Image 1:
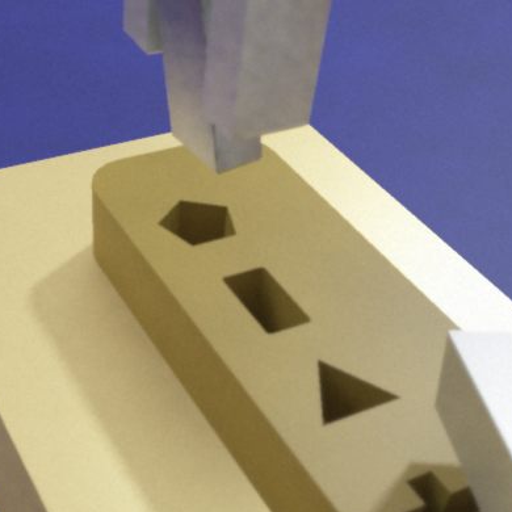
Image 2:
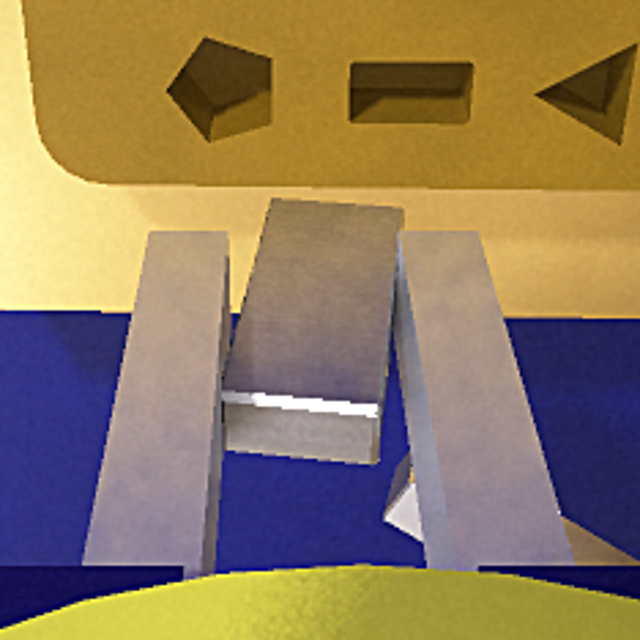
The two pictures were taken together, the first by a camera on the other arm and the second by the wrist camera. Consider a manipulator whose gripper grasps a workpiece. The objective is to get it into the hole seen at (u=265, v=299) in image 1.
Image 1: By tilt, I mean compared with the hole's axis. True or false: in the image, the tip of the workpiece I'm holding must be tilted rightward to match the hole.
False
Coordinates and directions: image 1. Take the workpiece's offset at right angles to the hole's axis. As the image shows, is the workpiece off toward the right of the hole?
No
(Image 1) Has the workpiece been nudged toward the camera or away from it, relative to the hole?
Away from it
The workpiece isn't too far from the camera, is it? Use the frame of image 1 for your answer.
Yes, it is.
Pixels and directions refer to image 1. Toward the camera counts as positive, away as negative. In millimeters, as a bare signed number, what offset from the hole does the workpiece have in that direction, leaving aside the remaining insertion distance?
-5.4
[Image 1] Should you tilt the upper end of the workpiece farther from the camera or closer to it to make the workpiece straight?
closer
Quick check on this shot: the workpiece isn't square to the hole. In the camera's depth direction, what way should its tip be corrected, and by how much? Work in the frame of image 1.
Away from the camera, 2°
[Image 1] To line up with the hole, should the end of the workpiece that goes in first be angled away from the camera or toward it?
away
